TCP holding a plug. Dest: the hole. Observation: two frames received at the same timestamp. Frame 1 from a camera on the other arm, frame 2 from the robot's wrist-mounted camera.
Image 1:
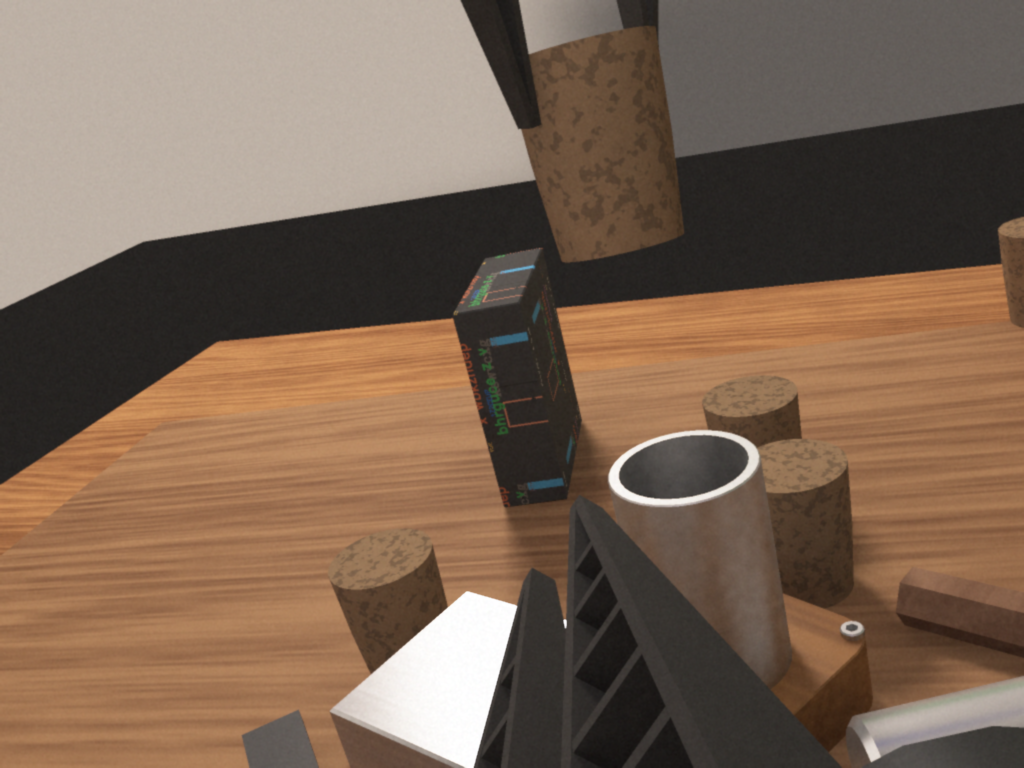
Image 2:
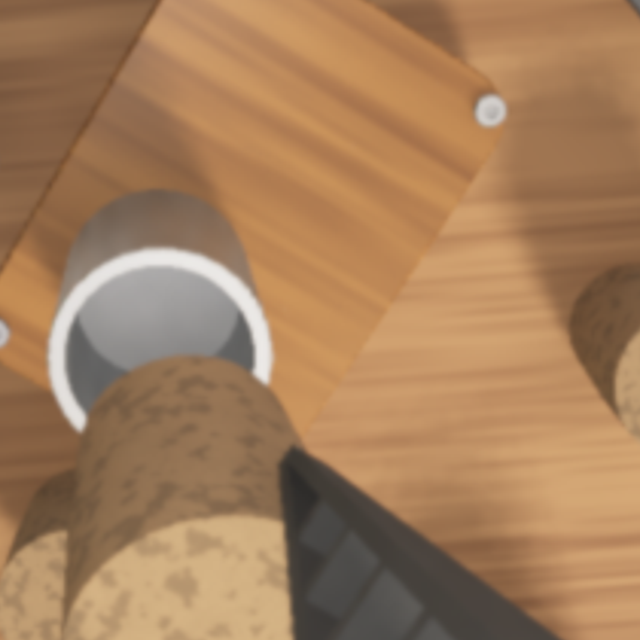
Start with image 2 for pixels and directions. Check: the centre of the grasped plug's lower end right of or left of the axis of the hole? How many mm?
3.2 mm right
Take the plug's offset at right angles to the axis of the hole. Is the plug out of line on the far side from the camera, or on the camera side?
On the camera side, 4.0 mm.
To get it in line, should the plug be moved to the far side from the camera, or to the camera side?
To the far side from the camera, 4.0 mm.
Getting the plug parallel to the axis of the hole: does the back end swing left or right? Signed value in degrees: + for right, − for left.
-3
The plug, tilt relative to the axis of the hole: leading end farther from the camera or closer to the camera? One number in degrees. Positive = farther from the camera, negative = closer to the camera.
-9
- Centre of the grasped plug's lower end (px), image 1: (622, 246)
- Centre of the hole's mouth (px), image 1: (682, 465)
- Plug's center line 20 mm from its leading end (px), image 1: (603, 160)
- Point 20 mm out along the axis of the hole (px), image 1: (669, 394)
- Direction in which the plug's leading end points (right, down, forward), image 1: [0.23, 0.95, 0.20]
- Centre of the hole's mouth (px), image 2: (159, 359)
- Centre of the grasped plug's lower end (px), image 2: (185, 452)
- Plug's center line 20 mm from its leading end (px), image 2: (200, 531)
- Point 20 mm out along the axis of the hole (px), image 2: (160, 393)
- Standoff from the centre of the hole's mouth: 60.1 mm
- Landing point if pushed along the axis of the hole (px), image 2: (177, 335)
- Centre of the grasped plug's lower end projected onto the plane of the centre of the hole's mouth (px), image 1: (668, 474)
